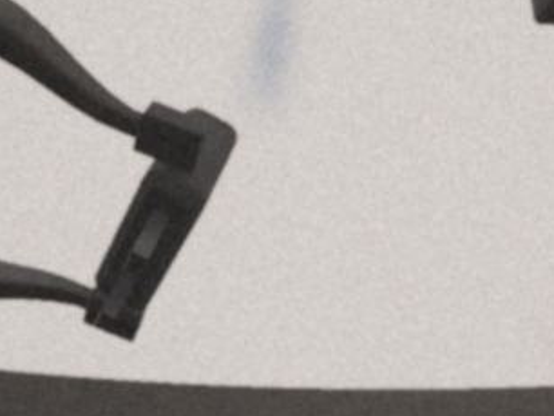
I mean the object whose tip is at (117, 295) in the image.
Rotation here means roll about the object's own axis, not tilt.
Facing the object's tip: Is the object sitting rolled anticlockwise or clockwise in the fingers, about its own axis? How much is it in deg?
8° clockwise
